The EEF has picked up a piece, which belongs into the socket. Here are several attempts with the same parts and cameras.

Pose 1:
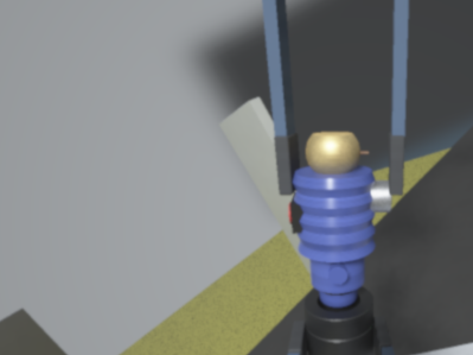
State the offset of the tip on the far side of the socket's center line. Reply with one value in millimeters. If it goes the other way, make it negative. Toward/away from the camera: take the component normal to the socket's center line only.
0.0
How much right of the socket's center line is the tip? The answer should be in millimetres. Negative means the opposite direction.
0.0
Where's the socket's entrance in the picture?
[338, 299]

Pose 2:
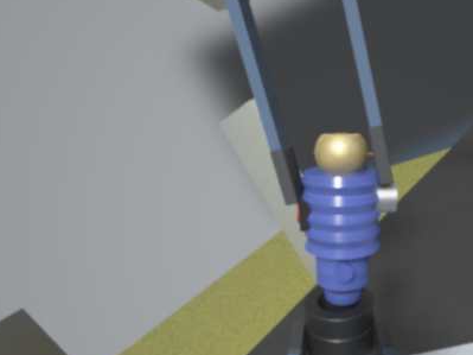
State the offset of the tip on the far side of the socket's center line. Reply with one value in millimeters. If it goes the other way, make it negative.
+1.9
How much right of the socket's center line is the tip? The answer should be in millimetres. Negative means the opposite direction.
+2.0
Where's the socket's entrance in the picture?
[338, 299]

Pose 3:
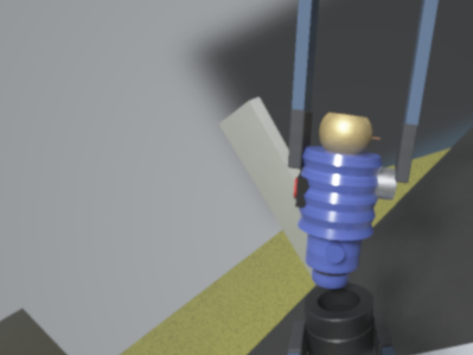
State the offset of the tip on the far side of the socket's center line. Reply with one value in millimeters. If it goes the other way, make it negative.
+3.2
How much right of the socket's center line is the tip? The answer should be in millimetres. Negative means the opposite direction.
-3.5
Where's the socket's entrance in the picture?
[338, 299]

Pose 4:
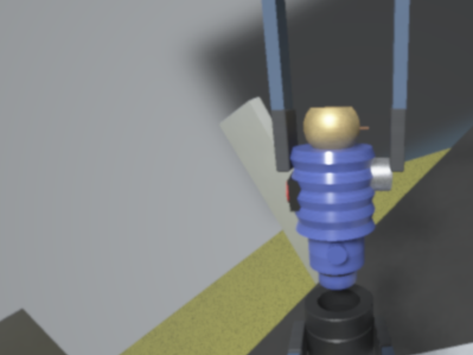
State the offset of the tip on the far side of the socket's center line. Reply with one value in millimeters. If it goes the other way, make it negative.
-1.2
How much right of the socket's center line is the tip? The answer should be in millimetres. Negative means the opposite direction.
-0.1
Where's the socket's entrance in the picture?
[338, 299]

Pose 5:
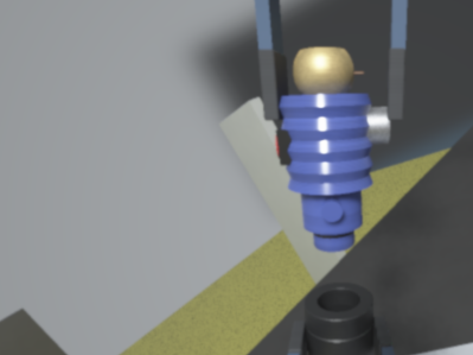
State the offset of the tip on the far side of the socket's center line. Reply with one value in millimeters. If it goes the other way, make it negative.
-4.8
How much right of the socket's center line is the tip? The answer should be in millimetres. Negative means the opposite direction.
-0.9
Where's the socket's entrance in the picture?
[338, 299]

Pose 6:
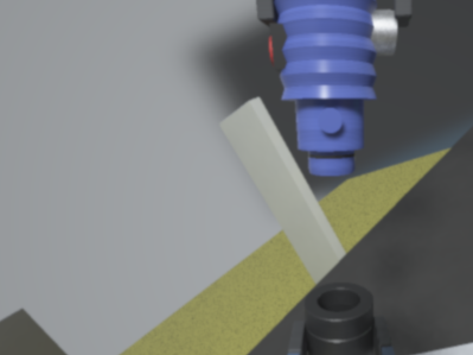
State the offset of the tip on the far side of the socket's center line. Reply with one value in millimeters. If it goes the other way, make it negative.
-8.4
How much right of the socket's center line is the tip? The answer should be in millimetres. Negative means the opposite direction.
-0.6
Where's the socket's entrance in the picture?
[338, 299]
